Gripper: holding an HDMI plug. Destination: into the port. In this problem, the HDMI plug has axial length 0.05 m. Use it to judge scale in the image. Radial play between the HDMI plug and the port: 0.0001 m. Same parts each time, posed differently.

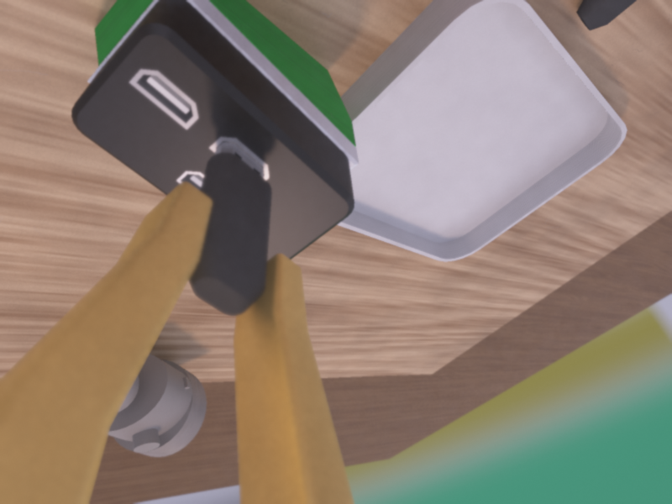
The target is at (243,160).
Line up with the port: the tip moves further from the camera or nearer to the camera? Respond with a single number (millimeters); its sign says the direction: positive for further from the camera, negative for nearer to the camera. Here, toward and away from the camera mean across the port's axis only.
0.0
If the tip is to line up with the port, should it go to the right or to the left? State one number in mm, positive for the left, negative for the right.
0.0
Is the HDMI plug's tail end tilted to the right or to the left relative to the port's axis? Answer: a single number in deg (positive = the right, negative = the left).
0.0
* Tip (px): (242,160)
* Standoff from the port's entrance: 0.2 mm

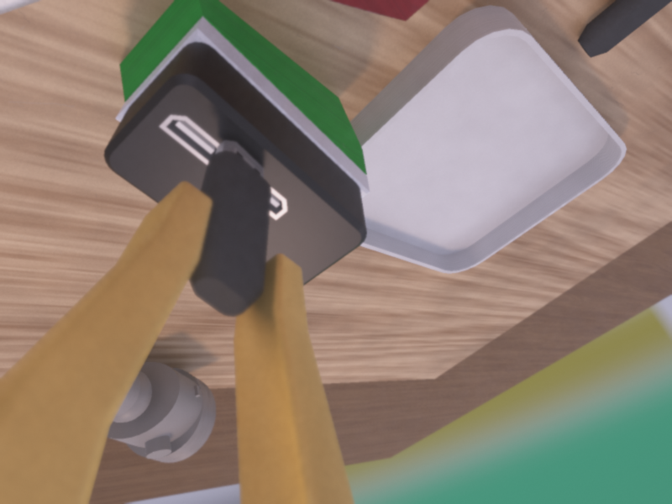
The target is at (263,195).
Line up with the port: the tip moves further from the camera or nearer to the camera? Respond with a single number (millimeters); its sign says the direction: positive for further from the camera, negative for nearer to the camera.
11.2
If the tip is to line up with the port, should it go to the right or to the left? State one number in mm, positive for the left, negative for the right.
-6.3
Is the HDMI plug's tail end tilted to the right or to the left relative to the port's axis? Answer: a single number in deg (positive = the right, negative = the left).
-0.1
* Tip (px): (243,159)
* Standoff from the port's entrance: 1.6 mm

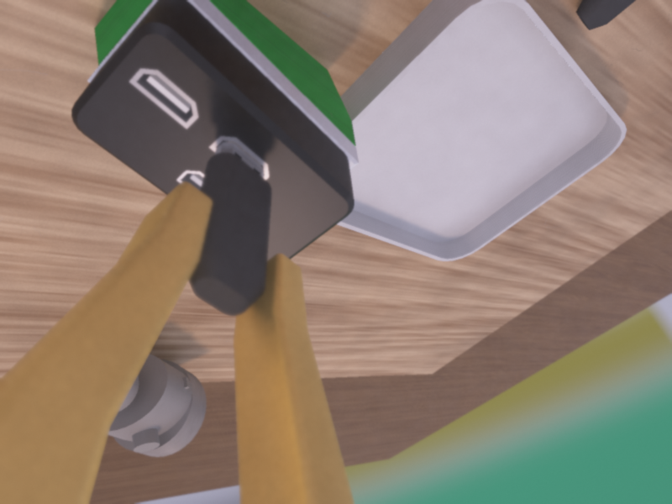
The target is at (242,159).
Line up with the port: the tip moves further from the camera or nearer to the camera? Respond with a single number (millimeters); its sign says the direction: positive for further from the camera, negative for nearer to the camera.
-0.1
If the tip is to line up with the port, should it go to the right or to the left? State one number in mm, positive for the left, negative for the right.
0.0
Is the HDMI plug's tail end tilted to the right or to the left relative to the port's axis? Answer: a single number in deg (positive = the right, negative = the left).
0.0
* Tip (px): (242,160)
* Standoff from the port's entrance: 0.3 mm
